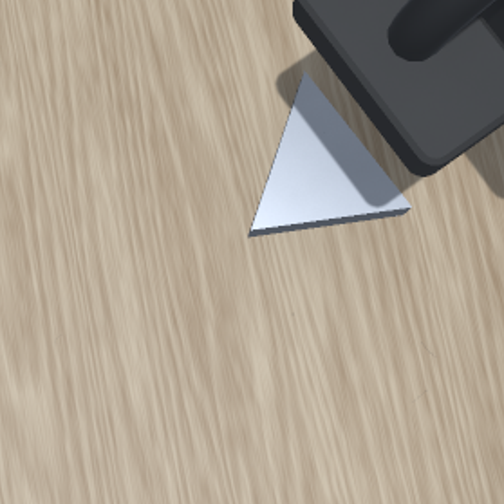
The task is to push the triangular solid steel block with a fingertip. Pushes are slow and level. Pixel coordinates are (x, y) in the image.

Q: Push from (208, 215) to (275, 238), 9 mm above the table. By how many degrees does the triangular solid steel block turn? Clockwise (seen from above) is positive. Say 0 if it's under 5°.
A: -24
